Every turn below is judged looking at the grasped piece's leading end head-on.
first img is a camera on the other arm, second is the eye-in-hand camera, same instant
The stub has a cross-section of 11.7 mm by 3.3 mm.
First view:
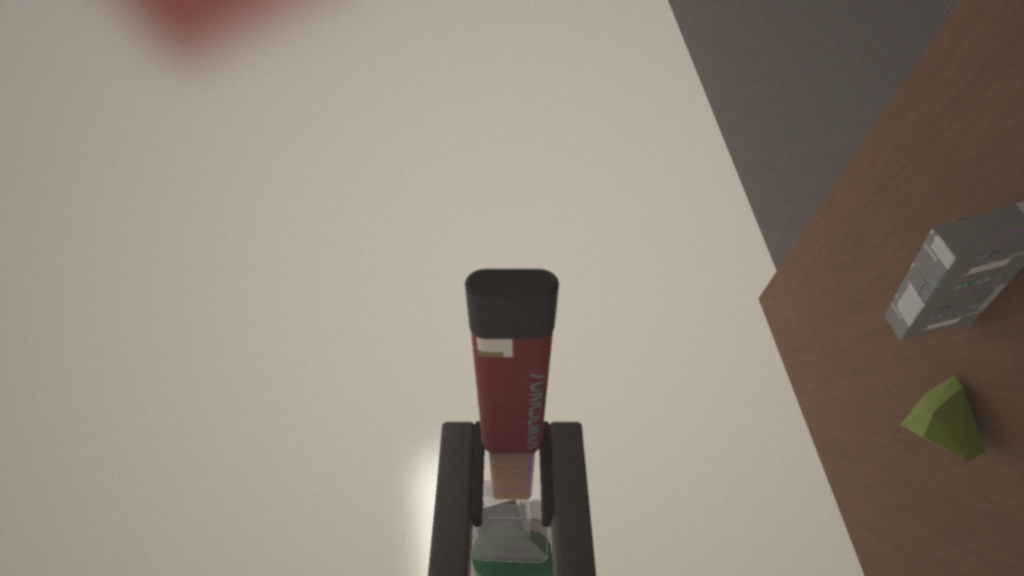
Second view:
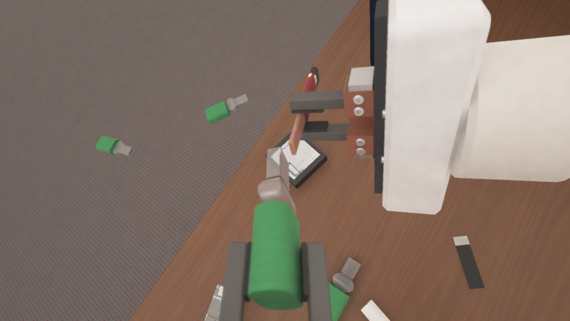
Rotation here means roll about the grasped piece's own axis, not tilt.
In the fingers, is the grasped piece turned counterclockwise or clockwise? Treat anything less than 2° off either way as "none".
Clockwise
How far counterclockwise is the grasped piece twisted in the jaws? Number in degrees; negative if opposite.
-19
